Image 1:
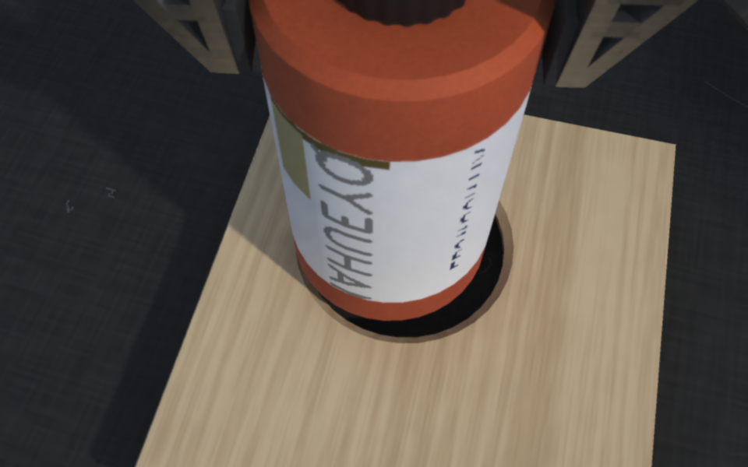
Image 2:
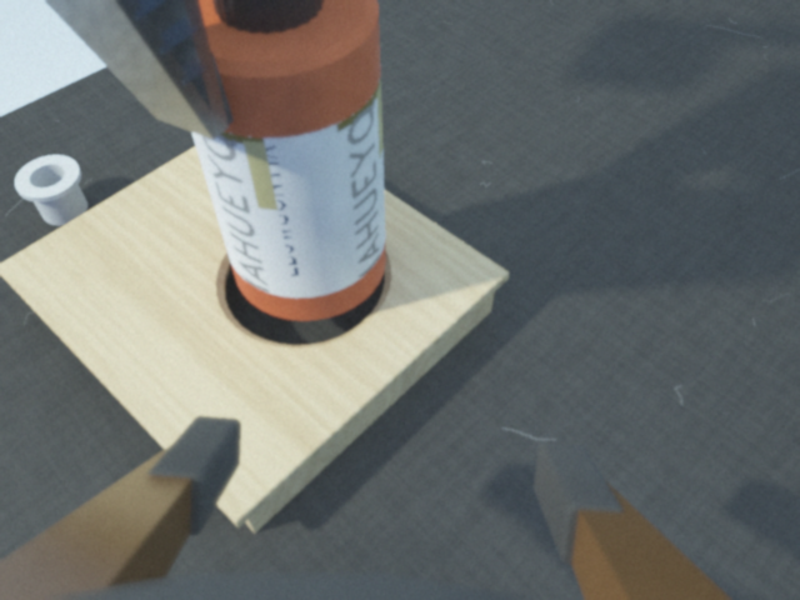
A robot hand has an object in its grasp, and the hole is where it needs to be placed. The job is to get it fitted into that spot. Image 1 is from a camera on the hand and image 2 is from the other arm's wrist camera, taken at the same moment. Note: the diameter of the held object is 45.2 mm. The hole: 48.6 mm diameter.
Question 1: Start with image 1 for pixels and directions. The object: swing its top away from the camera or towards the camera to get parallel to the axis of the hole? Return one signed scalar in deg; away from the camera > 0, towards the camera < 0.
0
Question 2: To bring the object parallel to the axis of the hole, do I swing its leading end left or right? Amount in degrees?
0°
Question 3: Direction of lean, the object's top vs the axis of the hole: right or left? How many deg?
0°
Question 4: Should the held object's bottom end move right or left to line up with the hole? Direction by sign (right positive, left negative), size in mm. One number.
3.7
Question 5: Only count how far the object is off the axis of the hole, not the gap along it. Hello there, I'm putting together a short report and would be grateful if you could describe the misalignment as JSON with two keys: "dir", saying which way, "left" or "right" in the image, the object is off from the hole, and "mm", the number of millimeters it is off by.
{"dir": "left", "mm": 3.7}
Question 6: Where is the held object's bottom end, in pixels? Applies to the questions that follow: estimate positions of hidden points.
[389, 235]
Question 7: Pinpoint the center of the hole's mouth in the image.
[404, 239]
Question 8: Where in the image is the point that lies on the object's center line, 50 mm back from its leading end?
[395, 108]
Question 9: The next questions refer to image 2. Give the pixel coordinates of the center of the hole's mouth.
[304, 274]
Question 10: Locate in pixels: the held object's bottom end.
[311, 263]
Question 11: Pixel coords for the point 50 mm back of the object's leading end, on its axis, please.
[290, 131]
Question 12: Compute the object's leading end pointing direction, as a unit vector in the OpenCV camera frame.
[0.00, 0.60, 0.80]
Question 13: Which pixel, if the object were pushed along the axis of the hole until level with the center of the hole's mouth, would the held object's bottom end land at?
[311, 267]
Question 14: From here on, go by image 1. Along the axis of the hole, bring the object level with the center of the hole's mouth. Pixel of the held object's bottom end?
[389, 238]
